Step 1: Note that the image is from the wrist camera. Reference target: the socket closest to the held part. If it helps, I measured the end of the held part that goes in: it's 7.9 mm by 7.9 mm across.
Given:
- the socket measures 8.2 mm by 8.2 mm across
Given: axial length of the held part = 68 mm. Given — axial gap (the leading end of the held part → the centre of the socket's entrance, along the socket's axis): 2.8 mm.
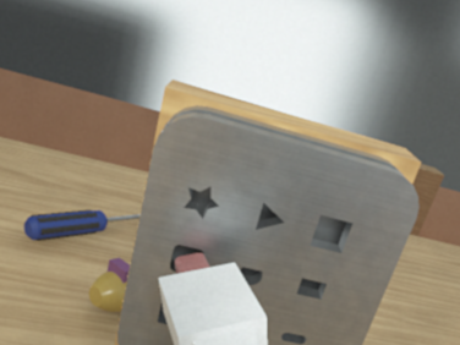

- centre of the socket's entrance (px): (186,260)
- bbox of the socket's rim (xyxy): [168, 243, 205, 276]
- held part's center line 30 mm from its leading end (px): (219,333)
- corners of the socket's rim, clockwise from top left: (174,243), (205,250), (198,276), (168,270)
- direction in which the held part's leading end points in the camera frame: [-0.37, -0.48, 0.79]
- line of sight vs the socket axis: 26.6°
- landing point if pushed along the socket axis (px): (191,262)
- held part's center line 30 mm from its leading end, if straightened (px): (178,329)

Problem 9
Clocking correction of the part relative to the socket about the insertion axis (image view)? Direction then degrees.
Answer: CW 18.0 deg

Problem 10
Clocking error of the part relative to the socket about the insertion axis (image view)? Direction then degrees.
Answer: CCW 18.0 deg

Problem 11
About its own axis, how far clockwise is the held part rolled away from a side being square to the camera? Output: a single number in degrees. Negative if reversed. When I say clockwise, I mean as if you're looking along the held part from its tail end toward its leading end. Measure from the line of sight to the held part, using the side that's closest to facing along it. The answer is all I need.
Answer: 14.6

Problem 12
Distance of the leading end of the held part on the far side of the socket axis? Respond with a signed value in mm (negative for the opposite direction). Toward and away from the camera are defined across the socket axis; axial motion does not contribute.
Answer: 0.3

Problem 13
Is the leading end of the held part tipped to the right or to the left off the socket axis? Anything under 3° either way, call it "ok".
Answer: left

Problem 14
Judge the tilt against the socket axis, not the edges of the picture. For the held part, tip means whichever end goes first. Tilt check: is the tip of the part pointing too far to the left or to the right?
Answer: left
